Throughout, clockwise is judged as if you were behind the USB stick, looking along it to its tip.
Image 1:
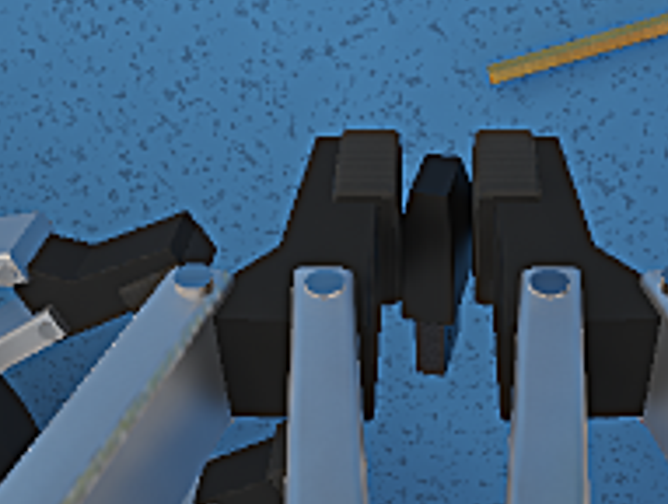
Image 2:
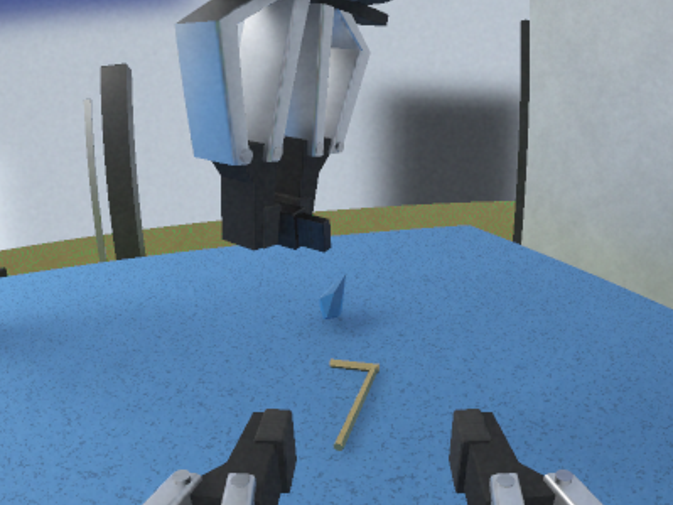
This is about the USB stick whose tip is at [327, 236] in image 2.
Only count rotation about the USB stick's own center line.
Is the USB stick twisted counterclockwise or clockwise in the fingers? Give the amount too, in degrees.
Clockwise, 13 degrees
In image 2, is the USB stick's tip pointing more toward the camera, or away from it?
Toward
